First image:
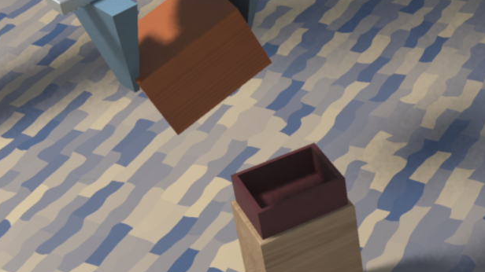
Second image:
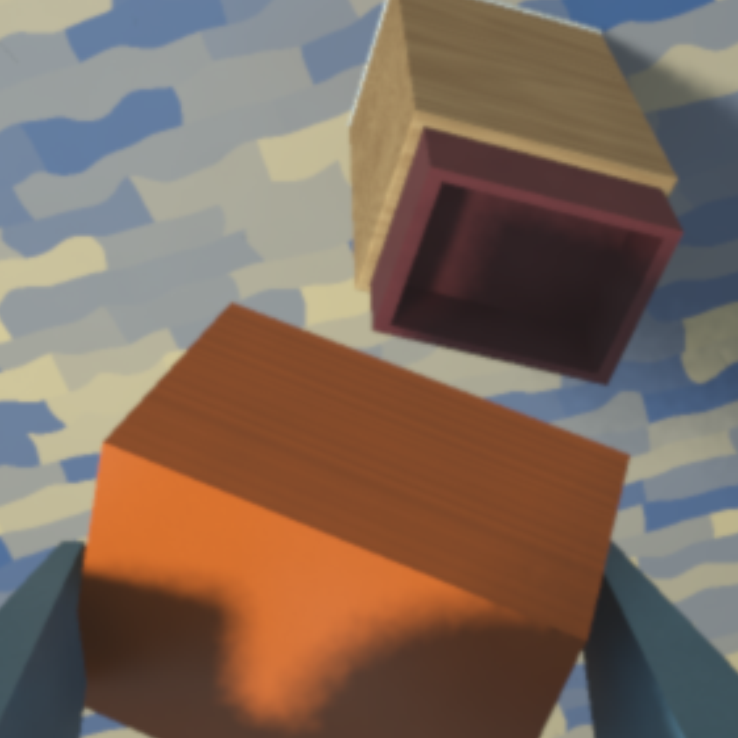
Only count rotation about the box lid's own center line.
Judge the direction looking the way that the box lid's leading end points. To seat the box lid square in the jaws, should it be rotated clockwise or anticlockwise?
Anticlockwise

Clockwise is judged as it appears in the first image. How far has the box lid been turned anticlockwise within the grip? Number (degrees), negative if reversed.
-14

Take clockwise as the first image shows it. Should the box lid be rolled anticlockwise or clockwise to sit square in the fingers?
Anticlockwise

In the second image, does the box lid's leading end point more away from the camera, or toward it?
Away
